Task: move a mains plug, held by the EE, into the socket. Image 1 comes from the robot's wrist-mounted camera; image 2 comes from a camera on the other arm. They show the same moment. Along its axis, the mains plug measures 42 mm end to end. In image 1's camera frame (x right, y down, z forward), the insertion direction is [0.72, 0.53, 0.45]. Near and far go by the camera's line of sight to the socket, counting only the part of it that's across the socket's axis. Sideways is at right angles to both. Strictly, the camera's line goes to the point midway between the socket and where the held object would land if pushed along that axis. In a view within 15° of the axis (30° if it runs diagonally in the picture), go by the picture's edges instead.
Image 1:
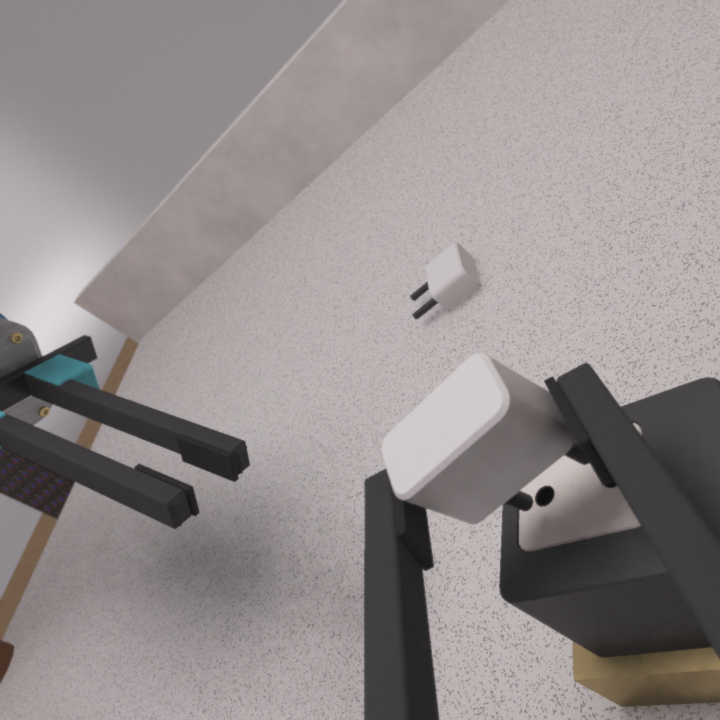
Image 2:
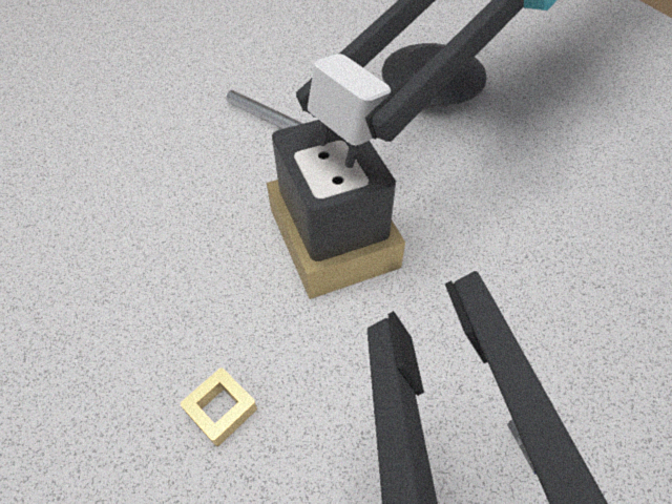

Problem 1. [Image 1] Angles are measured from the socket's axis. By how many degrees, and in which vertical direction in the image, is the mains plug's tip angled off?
8° up
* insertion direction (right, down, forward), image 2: [0.01, 0.60, 0.80]
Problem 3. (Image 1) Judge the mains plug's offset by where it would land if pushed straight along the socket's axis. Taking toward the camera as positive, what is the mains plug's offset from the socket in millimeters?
1.2 mm
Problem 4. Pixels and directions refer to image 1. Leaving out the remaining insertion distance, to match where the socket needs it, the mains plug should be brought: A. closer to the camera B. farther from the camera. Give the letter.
B
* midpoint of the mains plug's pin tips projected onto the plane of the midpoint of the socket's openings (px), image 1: (575, 495)
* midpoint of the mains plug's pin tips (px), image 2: (335, 154)
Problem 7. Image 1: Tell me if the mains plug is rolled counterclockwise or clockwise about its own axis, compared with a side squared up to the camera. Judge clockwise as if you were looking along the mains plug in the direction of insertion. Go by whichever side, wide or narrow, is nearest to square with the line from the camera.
clockwise
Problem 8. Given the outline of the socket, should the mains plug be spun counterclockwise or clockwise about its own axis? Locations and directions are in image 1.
clockwise
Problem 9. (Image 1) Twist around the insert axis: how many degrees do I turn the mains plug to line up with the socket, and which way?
22°, clockwise
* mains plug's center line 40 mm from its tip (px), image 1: (445, 428)
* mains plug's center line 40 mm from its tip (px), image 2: (351, 79)
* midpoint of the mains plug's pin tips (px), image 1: (556, 480)
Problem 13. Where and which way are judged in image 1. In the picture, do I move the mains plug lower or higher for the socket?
Move it higher in the picture.
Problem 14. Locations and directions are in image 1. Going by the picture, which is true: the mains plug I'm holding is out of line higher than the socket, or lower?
lower
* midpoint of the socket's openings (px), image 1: (577, 486)
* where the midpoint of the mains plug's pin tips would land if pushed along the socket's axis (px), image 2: (335, 167)
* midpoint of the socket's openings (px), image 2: (330, 167)
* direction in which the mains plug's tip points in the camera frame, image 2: [-0.18, 0.65, 0.74]
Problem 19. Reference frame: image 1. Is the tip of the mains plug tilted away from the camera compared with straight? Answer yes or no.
yes
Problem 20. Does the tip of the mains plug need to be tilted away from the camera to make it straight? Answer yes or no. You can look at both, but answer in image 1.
no
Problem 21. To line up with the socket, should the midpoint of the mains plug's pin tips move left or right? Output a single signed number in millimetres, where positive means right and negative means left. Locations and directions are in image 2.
-2.3
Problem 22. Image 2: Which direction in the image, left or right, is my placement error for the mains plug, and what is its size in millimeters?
Right, 2.3 mm
